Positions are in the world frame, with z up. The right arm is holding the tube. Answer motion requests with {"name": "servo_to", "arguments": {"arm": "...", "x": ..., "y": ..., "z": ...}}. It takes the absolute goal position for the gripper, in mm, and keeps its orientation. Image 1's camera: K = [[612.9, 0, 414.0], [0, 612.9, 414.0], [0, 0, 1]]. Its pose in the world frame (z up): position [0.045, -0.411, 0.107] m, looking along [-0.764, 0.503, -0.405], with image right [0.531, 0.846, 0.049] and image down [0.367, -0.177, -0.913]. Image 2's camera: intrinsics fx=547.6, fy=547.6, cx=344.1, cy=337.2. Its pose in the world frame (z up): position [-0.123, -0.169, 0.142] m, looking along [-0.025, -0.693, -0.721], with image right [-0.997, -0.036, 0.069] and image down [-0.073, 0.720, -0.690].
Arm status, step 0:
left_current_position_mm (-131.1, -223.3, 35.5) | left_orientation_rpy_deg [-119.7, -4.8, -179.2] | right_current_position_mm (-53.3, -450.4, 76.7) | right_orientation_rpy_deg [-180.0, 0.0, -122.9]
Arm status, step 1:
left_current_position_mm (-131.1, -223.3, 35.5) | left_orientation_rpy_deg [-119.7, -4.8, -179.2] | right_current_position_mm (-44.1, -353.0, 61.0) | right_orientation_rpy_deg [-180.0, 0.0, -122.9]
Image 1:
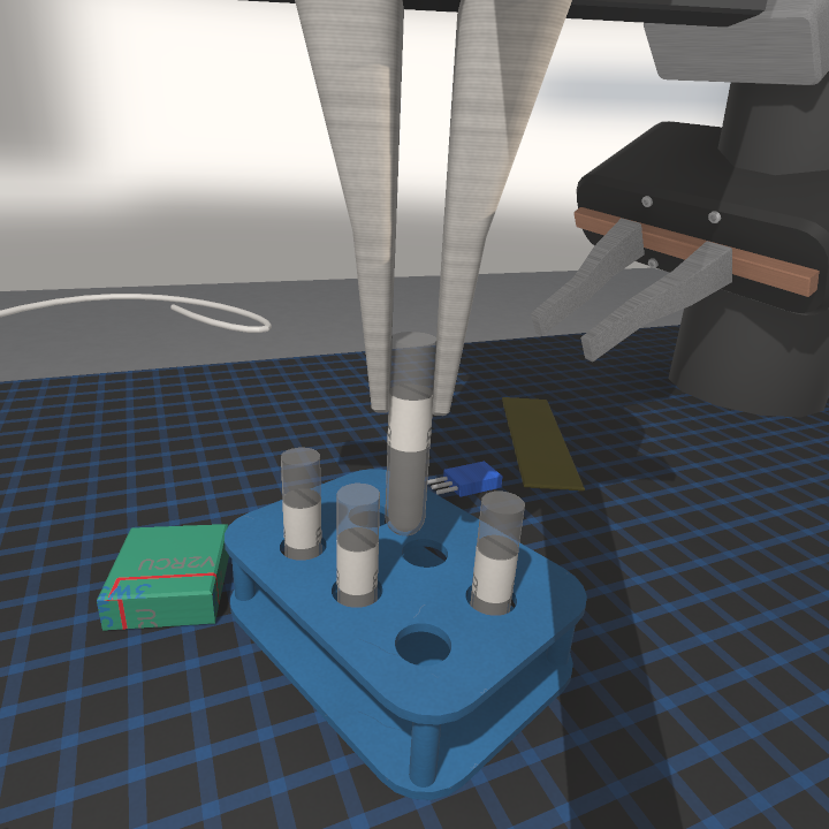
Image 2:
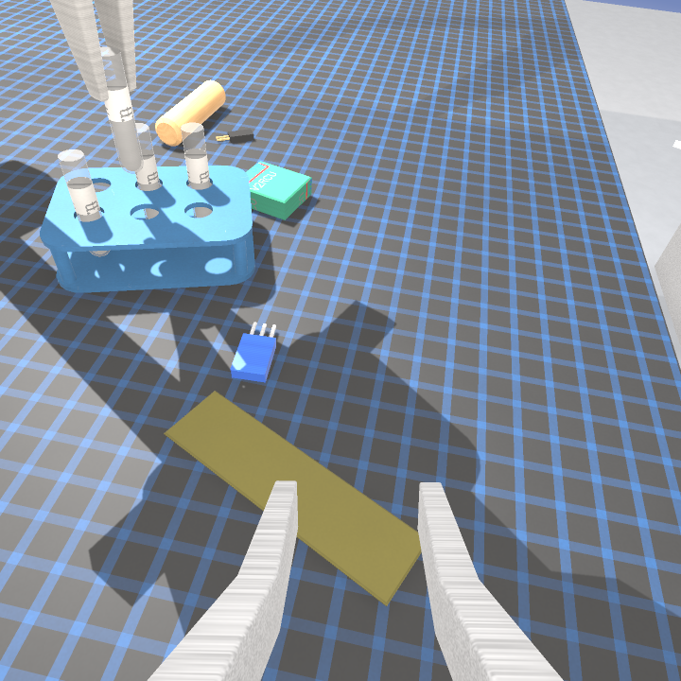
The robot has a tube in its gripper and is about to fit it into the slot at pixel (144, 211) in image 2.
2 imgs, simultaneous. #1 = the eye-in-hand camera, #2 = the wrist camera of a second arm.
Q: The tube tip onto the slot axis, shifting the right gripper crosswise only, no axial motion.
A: {"name": "servo_to", "arguments": {"arm": "right", "x": -48.5, "y": -344.3, "z": 61.0}}
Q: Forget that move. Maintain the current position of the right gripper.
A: {"name": "servo_to", "arguments": {"arm": "right", "x": -44.1, "y": -353.0, "z": 61.0}}
